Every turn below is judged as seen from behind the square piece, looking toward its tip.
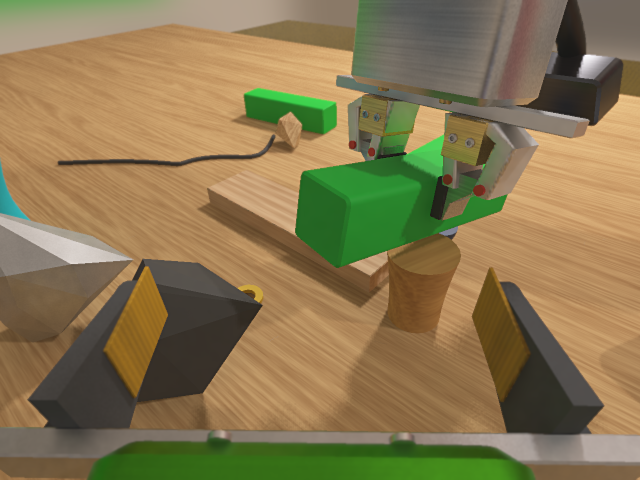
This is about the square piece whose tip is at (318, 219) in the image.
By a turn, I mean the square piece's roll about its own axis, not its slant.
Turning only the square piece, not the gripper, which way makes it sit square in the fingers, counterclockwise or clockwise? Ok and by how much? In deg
4° clockwise
